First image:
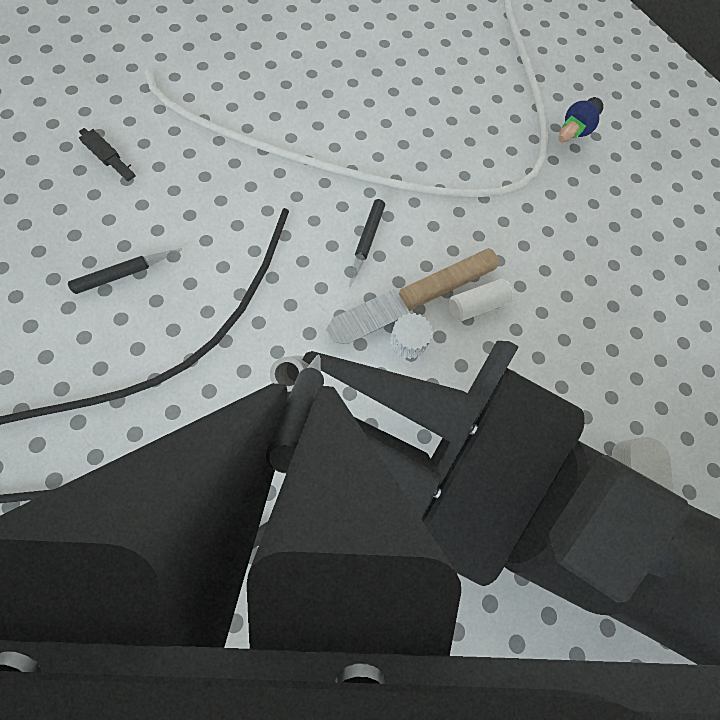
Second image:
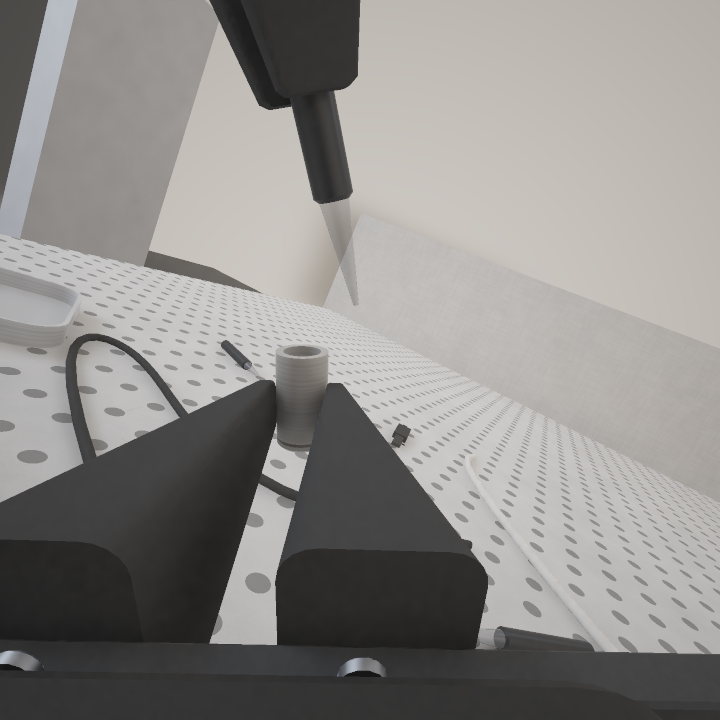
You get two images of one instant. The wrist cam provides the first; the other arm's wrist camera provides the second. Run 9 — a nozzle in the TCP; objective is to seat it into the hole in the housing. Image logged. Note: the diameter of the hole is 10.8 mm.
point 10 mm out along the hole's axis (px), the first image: (281, 376)
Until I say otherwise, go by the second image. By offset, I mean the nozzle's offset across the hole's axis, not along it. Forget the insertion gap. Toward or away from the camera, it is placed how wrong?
Too much toward the camera
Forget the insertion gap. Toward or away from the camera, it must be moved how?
Away from the camera
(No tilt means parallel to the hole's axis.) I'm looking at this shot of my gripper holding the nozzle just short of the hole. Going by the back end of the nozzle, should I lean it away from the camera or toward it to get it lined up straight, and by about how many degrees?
Away from the camera, 8°
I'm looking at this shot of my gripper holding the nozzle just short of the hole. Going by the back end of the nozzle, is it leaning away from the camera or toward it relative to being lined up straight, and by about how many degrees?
Toward the camera, 8°
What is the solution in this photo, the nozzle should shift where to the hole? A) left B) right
A
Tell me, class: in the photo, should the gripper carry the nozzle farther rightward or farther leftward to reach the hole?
It should carry it farther leftward.
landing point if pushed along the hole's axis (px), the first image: (323, 355)
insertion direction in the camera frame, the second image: [-0.05, 0.95, 0.31]
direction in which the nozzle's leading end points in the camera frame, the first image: [-0.01, -0.34, 0.94]
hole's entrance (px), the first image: (287, 374)
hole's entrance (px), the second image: (302, 351)
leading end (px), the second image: (356, 304)
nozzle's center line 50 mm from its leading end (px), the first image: (300, 411)
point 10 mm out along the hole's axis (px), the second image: (302, 316)
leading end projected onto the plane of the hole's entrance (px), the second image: (353, 363)
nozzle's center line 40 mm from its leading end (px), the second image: (318, 125)
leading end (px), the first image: (318, 356)
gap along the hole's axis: 16 mm
